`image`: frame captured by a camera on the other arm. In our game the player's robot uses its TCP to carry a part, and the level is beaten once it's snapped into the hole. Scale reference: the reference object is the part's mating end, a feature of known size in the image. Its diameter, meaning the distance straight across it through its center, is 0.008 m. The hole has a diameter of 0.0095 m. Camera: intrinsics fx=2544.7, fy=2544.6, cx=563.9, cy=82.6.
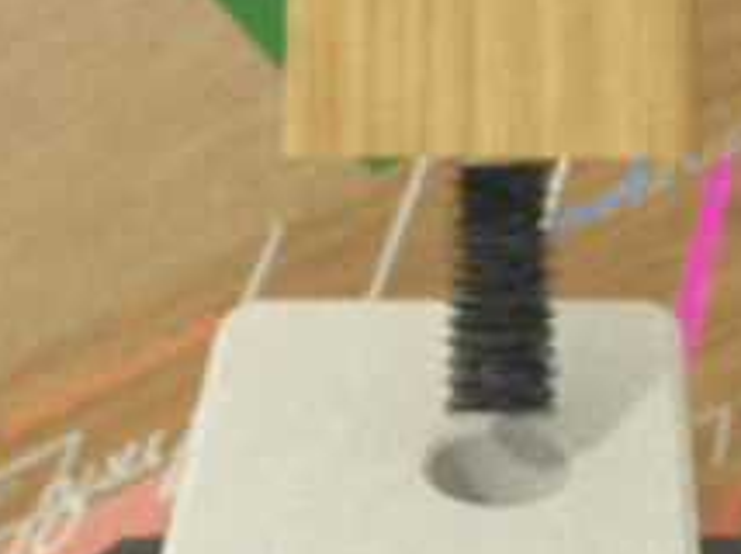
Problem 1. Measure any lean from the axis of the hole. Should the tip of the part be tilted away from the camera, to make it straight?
Yes
